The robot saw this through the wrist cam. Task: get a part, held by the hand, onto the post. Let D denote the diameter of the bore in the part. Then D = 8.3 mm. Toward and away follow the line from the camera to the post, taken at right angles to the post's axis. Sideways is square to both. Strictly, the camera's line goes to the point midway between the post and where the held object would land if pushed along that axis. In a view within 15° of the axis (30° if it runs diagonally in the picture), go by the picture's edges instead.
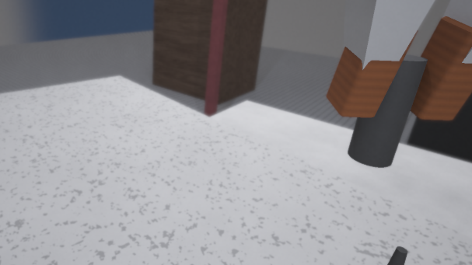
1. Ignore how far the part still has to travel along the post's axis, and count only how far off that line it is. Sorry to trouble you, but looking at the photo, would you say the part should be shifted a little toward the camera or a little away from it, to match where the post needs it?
toward

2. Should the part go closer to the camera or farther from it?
Closer

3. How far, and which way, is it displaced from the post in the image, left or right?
12.8 mm left

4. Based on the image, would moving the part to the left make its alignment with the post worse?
Yes
